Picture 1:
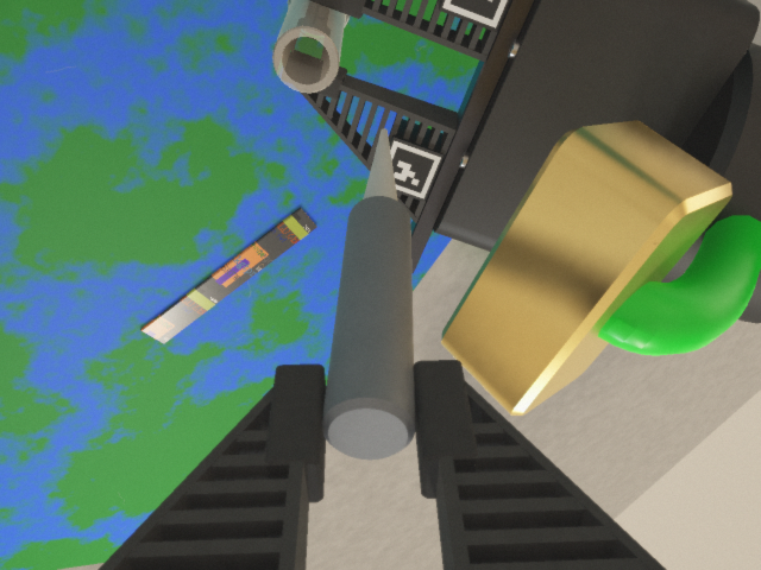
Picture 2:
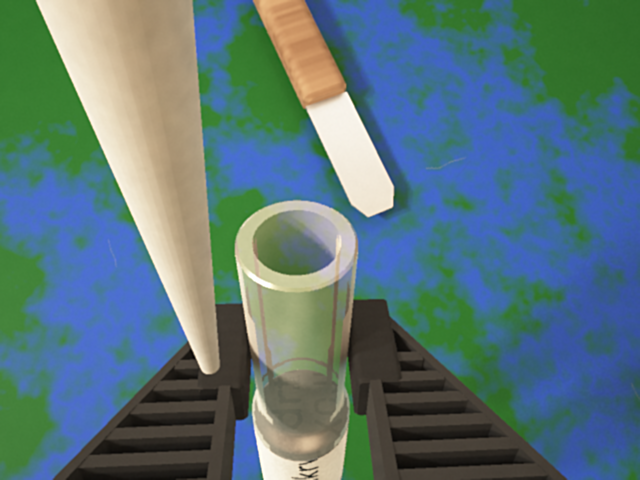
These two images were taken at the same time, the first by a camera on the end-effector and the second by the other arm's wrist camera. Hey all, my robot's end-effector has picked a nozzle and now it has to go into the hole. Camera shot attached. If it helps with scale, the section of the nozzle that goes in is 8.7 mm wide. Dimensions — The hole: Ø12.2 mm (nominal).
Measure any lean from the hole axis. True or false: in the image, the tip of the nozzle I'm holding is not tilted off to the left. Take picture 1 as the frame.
True
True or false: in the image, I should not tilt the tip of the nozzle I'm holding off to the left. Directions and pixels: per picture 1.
False
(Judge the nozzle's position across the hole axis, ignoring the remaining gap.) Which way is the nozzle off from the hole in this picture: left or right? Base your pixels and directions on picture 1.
right
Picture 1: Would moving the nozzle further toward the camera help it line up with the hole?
Yes
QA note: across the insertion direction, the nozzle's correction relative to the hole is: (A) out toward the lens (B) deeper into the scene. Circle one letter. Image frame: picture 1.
A
